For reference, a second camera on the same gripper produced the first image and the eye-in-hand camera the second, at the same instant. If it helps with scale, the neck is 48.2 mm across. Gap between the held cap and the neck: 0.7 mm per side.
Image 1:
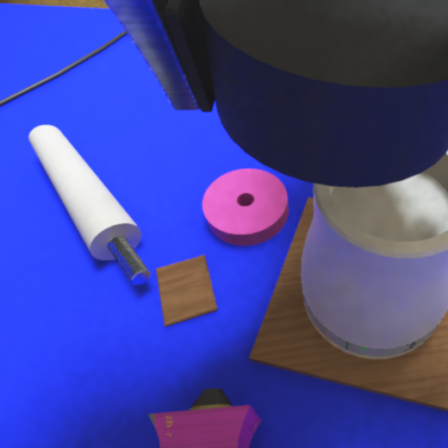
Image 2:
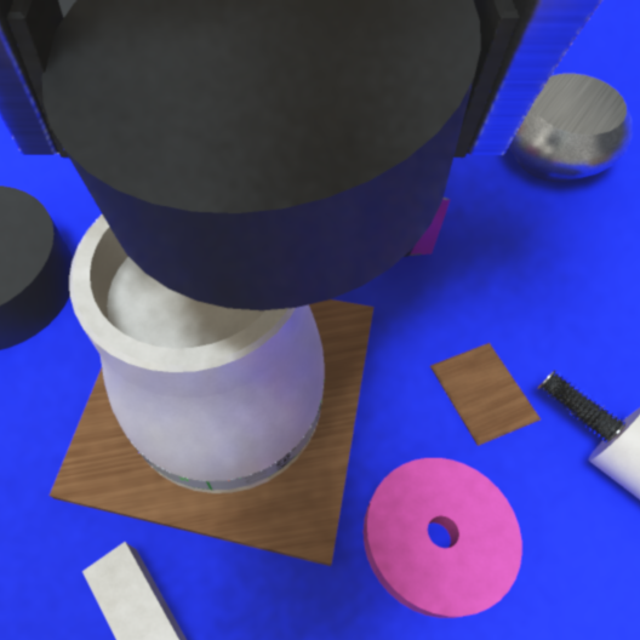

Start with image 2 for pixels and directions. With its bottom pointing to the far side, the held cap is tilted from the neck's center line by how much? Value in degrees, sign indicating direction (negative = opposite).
2
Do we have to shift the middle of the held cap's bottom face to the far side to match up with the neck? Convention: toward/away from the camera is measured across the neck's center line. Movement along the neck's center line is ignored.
yes
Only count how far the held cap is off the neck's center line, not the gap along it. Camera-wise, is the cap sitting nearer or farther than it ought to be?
nearer
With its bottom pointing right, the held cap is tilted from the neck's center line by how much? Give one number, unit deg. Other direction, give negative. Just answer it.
4
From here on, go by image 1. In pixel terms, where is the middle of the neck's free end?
(398, 182)
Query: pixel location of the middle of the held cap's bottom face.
(339, 100)
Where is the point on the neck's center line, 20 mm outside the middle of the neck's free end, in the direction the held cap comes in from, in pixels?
(411, 128)
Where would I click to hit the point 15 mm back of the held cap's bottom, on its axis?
(347, 36)
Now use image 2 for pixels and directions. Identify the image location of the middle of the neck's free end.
(187, 261)
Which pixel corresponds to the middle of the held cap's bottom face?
(270, 160)
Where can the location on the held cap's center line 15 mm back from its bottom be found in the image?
(259, 81)
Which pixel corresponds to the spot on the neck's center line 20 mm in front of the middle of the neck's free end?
(169, 191)
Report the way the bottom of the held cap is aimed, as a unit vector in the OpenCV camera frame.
[0.12, 0.44, 0.89]
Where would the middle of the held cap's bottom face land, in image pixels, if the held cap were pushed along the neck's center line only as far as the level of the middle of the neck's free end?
(275, 261)
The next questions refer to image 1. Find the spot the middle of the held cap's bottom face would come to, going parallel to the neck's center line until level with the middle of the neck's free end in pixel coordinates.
(336, 179)
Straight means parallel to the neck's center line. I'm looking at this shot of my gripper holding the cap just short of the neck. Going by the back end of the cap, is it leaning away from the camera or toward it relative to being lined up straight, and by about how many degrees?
Away from the camera, 4°
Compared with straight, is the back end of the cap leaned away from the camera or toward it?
Away from the camera
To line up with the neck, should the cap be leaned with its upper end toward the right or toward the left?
Its upper end should be leaned toward the left.
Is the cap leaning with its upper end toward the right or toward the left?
Its upper end is leaning toward the right.
